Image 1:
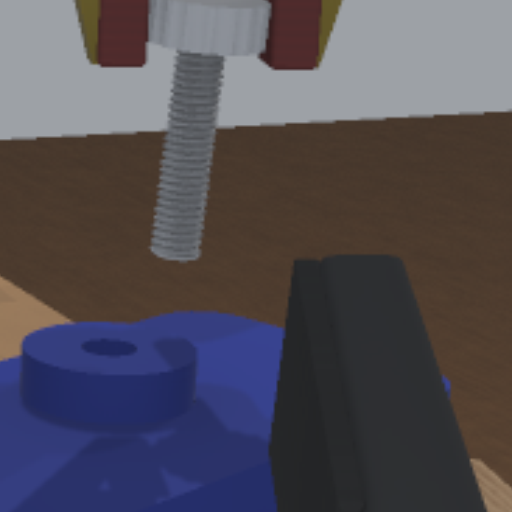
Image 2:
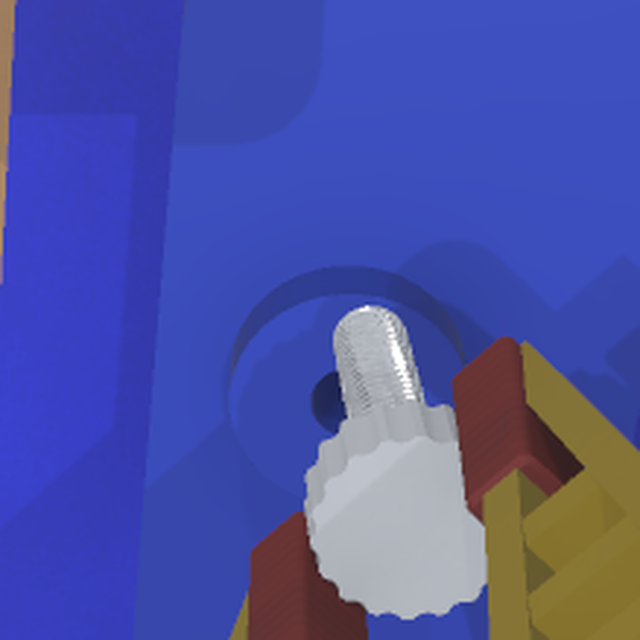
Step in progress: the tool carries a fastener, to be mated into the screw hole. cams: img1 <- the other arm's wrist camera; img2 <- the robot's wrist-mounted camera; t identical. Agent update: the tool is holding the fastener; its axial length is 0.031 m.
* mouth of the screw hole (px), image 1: (109, 347)
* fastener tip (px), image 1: (174, 253)
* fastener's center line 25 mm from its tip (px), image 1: (201, 46)
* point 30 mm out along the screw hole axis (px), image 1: (121, 92)
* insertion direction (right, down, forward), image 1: [-0.03, 0.98, 0.20]
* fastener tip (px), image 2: (369, 338)
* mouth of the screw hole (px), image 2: (349, 402)
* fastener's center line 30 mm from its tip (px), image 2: (413, 522)
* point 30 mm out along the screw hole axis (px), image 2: (355, 588)
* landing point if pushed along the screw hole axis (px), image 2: (366, 288)
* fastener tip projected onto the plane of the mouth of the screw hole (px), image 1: (170, 330)

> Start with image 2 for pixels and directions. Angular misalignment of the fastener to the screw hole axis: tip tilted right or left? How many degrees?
left, 4 deg

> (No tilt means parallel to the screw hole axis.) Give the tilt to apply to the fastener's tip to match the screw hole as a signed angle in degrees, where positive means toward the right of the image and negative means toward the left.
+4°

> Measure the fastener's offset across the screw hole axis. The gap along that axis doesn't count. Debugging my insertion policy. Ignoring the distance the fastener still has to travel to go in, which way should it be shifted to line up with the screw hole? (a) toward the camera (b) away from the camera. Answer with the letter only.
b

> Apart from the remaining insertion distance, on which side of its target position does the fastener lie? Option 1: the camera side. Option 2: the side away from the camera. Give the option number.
1
